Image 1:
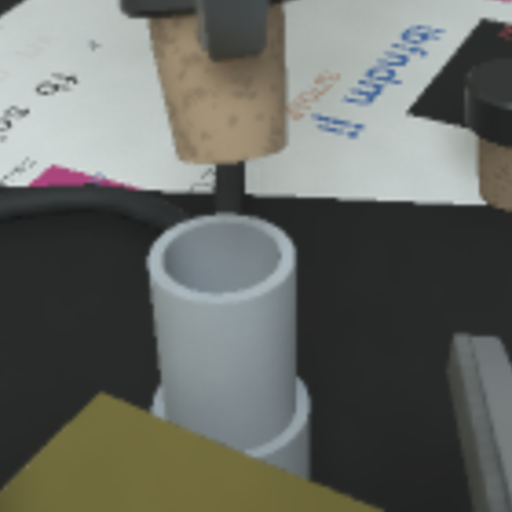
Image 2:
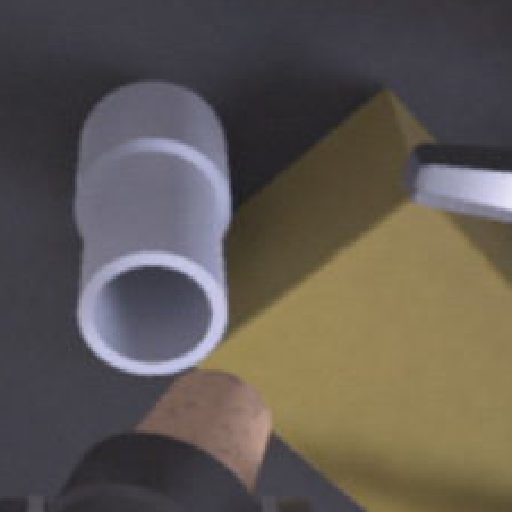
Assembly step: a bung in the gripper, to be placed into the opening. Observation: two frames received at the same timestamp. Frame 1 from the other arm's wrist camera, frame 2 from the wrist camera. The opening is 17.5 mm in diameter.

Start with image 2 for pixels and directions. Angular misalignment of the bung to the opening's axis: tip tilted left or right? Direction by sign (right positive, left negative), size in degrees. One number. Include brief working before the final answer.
Tip at (218, 413)
10 mm back along its center line: (193, 460)
If it were straight, that would be at (221, 464)
The difference has a component of 27.9 px left
At about 8.0 px/mm, that's 27.9 / 8.0 = 3.5 mm
Its back end leans asin(3.5 / 10) = 20° that way, so its tip points right
Answer: 20
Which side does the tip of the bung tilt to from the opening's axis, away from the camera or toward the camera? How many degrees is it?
Away, 2°
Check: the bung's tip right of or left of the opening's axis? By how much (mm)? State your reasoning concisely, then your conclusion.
Tip at (218, 413), opening at (152, 315)
Gap along the axis ≈ 23.2 mm
Pushed straight in, it lands at (211, 312)
Its miss has a component of 59.2 px right
Scale that way ≈ 6.87 px/mm
Offset = 59.2 / 6.87 = 8.6 mm
Answer: Right, 8.6 mm
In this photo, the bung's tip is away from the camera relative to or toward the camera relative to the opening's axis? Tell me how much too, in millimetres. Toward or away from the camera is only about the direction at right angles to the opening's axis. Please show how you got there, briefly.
Image 2: tip at (218, 413), opening at (152, 315)
Image 1: tip at (232, 150), opening at (221, 256)
Let g be the gap along the axis, d the offset away from image 2's camera, and s the offset to the right in image 2
s ≈ 8.6 mm
In image 2 it looks 12.8 mm out along the axis: 0.57 g + 0.82 d - 0.03 s = 12.8
In image 1 it looks 13.6 mm out along the axis: 0.8 g - 0.14 d - 0.58 s = 13.6
Solving: g = 23.2 mm, d = -0.2 mm
Answer: Toward, 0.2 mm
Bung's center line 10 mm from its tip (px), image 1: (223, 75)
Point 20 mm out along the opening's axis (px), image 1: (214, 139)
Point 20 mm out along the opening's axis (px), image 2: (152, 402)
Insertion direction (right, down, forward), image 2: [0.00, -0.65, 0.76]
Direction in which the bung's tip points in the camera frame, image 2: [0.35, -0.60, 0.72]
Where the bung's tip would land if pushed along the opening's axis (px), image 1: (239, 290)
